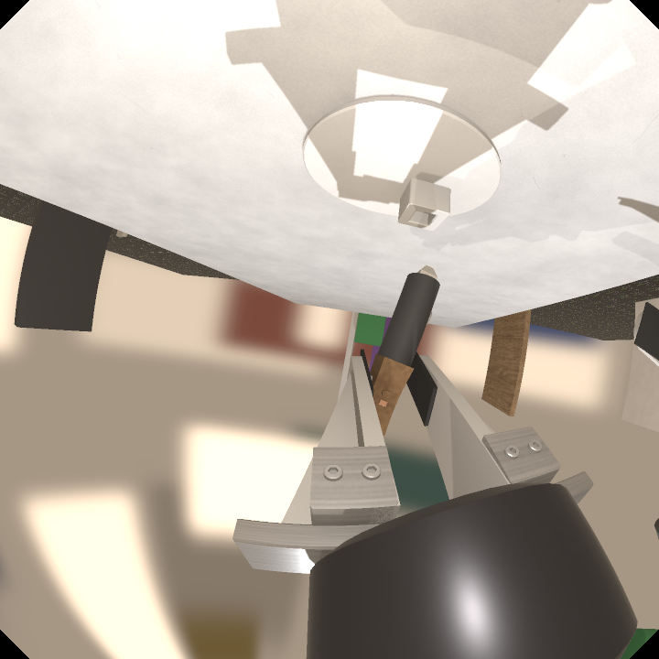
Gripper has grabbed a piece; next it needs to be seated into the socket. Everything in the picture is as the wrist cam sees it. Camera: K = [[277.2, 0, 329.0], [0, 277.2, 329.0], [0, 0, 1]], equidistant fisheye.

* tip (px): (427, 268)
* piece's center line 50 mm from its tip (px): (390, 367)
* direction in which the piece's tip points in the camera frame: [0.38, -0.92, 0.03]
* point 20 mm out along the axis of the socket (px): (419, 256)
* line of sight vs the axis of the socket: 63.8 degrees
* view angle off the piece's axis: 69.1 degrees
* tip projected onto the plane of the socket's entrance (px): (431, 221)

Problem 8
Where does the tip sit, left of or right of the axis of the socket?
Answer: right

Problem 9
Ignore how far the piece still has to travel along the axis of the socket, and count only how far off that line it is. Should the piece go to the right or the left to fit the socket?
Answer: It should go to the left.

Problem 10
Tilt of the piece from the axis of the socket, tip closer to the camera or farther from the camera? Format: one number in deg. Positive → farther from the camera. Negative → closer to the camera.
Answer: 4.8

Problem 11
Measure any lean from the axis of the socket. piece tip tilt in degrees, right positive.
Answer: 12.0

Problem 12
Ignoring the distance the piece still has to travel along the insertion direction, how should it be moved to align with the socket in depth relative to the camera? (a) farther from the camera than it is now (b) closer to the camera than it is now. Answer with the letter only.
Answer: b

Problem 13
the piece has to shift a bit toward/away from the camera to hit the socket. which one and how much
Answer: toward, 2 mm
